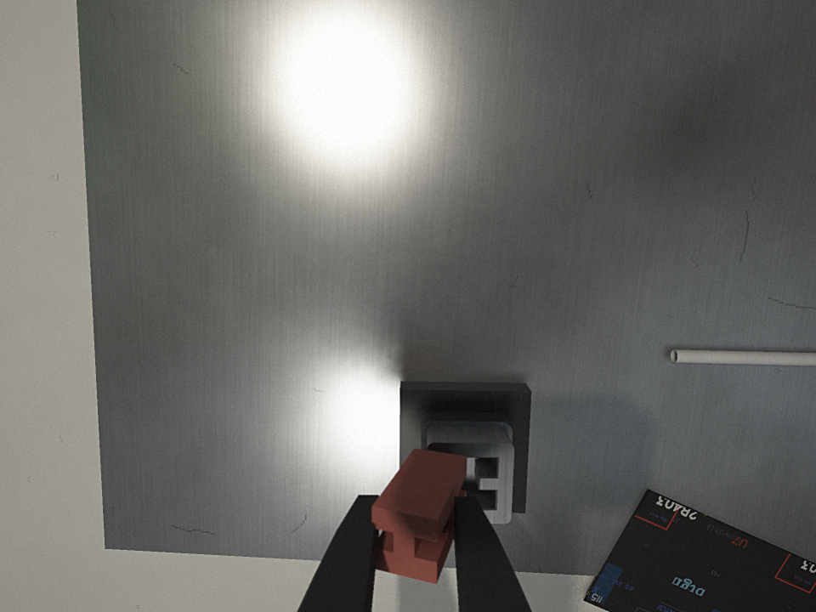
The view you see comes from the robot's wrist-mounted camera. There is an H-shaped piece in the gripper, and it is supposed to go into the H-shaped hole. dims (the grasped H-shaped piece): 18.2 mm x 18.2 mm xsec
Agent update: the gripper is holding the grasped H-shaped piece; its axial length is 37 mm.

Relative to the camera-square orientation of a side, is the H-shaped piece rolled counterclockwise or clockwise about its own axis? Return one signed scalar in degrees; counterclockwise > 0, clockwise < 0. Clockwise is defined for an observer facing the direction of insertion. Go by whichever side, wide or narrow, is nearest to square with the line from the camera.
24
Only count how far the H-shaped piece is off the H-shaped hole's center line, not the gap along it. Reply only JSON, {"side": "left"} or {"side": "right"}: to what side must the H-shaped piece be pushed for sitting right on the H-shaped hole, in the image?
{"side": "right"}
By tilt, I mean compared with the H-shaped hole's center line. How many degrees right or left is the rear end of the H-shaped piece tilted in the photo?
17° left.
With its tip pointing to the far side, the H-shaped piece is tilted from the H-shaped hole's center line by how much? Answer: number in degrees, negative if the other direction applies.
3
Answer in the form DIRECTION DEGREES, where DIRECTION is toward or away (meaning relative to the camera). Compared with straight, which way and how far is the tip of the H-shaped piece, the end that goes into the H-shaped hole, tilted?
away 3
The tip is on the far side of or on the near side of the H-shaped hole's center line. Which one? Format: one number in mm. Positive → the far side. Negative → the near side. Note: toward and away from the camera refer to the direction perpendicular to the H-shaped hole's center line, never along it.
-6.6
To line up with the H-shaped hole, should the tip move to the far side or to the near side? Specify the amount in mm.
far side, 6.6 mm
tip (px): (439, 477)
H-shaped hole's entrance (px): (469, 483)
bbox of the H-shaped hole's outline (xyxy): [442, 457, 497, 509]
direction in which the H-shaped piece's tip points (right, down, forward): [0.31, -0.14, 0.94]
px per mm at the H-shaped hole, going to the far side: 2.7
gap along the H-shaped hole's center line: 5.6 mm
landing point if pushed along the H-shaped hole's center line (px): (439, 469)
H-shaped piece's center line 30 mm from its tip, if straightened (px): (444, 534)
